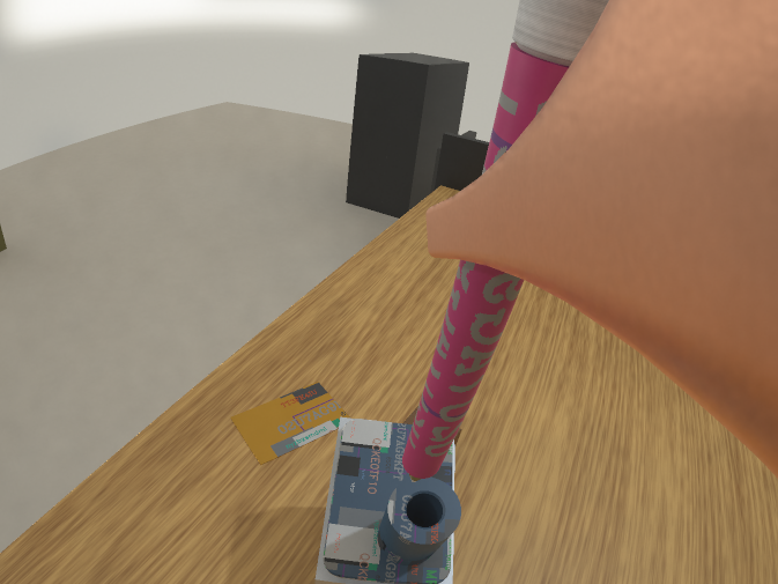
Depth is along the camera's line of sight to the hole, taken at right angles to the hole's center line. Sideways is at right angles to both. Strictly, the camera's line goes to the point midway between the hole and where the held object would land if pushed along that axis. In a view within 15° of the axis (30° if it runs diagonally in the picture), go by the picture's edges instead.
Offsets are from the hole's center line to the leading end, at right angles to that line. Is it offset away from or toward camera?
Away
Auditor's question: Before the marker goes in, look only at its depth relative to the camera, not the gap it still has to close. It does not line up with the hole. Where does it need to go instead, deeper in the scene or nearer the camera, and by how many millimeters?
Nearer the camera, 1.9 mm
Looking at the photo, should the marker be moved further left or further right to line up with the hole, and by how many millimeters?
Further right, 8.2 mm
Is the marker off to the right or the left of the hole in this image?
The left
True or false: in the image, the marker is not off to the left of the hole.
False
